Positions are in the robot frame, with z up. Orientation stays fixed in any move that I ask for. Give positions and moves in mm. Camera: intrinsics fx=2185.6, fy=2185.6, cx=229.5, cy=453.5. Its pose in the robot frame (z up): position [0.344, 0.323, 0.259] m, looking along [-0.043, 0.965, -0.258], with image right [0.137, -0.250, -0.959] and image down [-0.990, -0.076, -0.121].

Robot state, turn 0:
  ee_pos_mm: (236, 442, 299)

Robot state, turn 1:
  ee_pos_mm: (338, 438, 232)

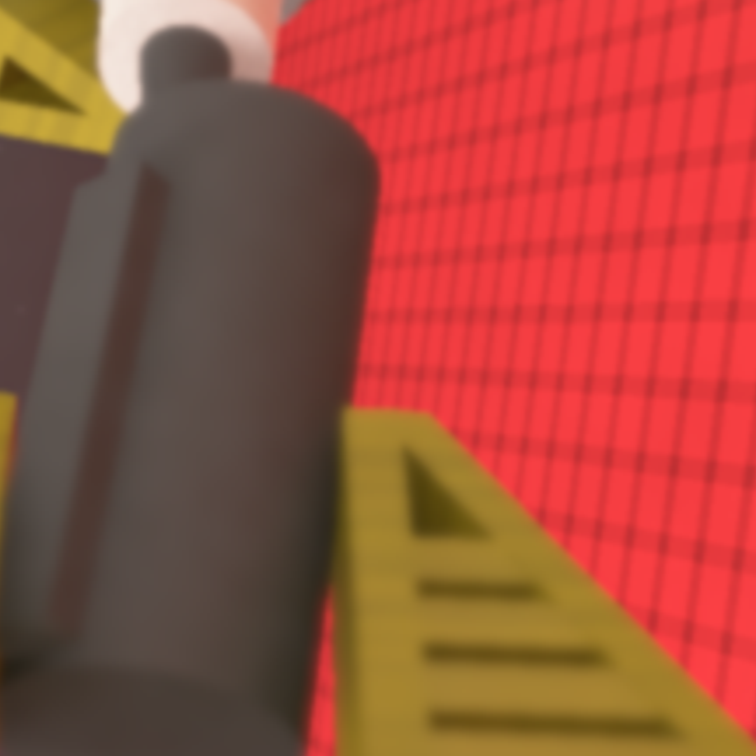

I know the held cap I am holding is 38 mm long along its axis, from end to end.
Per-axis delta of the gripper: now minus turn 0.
(102, -4, -67)
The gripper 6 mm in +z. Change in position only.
(0, 0, 6)
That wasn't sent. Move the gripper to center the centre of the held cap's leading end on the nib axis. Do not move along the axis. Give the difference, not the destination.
(-1, 2, 4)
